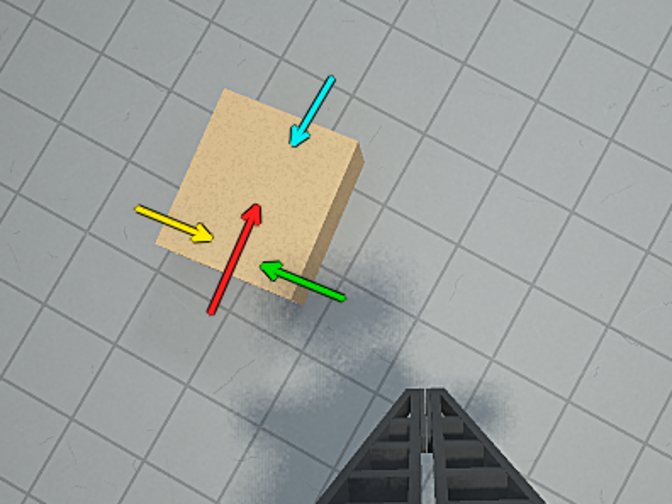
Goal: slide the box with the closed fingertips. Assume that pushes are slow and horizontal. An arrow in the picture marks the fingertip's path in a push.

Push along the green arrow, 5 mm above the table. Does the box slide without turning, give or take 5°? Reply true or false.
false
